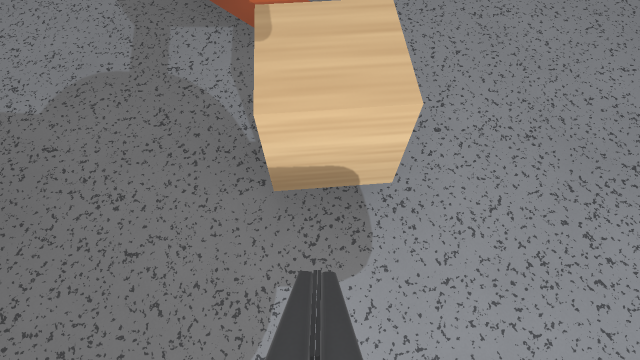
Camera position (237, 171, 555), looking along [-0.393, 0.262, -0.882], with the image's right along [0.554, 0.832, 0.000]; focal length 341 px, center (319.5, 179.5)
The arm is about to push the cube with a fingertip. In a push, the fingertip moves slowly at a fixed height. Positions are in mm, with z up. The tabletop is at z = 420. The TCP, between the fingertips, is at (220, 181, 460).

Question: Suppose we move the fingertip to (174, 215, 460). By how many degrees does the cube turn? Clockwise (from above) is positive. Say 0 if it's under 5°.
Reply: 0
